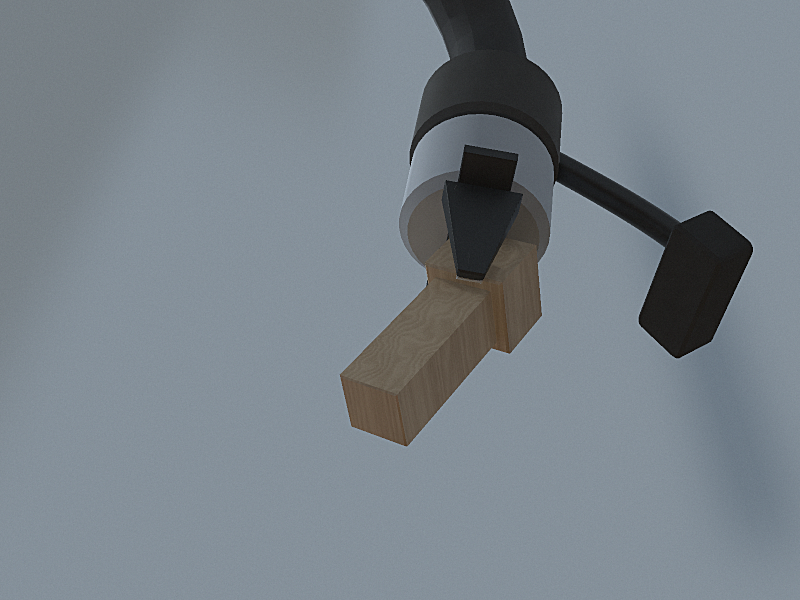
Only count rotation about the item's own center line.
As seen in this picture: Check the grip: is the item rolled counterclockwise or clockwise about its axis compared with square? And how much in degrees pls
17° counterclockwise
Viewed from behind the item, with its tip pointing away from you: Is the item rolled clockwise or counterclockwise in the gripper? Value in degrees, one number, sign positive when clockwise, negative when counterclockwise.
17
